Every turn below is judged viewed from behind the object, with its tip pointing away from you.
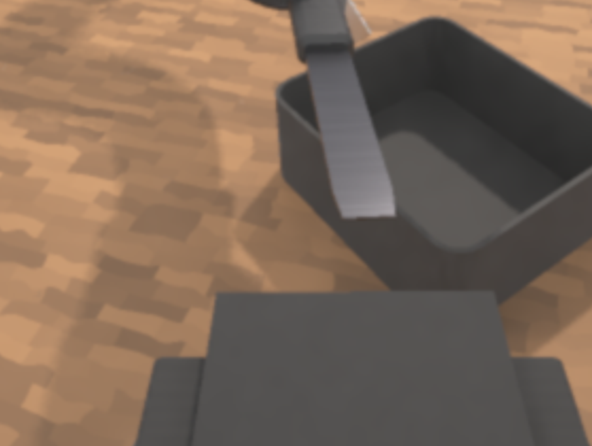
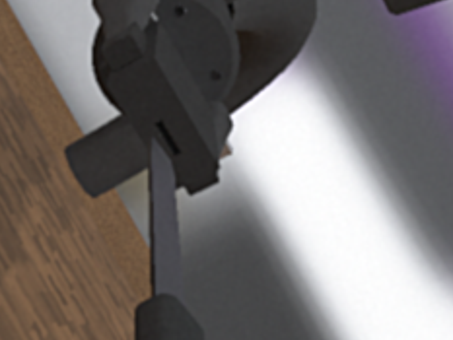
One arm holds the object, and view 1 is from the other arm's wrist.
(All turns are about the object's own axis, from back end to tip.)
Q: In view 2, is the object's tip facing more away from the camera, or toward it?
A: away
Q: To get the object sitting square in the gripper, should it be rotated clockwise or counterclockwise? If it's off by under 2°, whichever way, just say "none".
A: clockwise
